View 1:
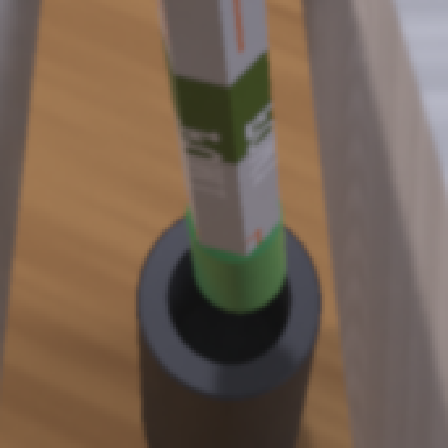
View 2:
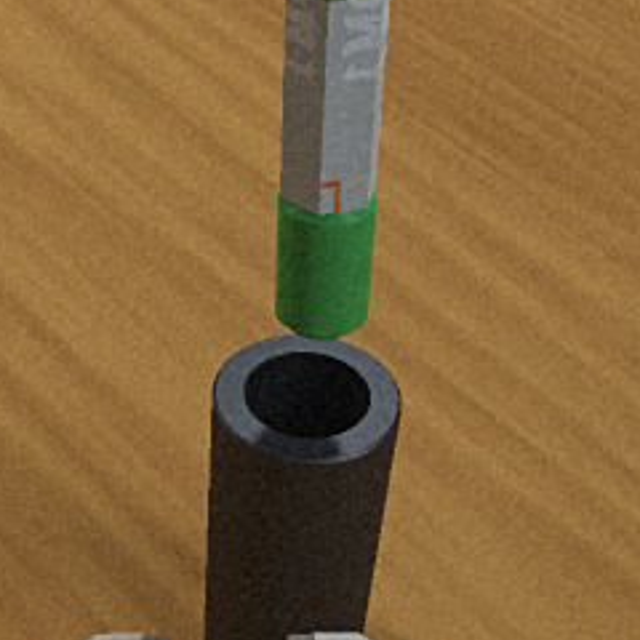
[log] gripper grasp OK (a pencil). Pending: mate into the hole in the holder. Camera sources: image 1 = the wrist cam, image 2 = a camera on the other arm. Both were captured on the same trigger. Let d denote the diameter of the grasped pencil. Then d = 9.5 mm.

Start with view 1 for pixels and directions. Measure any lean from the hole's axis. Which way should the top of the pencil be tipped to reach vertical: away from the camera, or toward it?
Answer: toward

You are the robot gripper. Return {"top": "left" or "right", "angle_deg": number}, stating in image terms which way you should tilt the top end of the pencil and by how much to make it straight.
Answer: {"top": "right", "angle_deg": 5}

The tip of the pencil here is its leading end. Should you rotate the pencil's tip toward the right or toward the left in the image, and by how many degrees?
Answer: Toward the left, 5°

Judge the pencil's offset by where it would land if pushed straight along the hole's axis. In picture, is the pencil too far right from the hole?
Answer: Yes
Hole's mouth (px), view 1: (229, 297)
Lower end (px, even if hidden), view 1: (240, 268)
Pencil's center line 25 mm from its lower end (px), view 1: (228, 161)
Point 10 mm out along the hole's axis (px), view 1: (231, 266)
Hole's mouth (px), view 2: (307, 394)
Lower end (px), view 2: (321, 318)
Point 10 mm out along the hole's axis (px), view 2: (314, 320)
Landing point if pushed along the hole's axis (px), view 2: (312, 399)
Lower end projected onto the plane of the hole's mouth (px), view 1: (237, 302)
